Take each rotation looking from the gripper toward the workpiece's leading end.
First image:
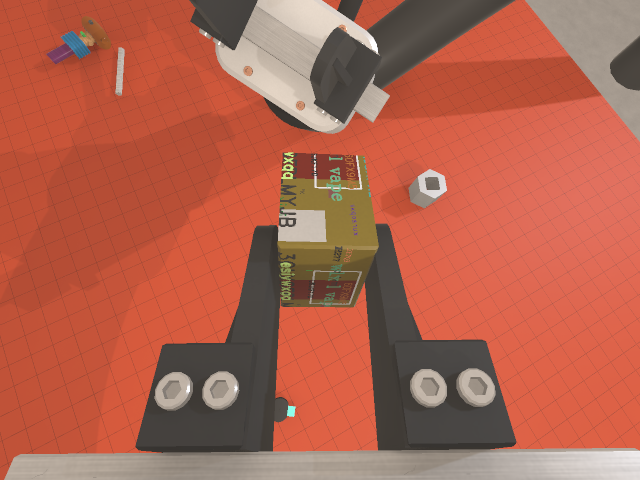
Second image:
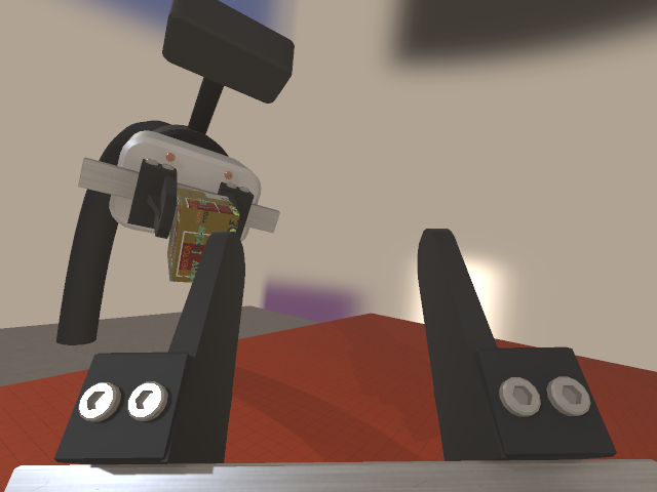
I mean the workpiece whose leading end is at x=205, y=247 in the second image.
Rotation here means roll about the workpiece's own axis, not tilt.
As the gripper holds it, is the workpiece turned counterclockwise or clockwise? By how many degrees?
5° clockwise
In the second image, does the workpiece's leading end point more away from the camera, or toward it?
toward
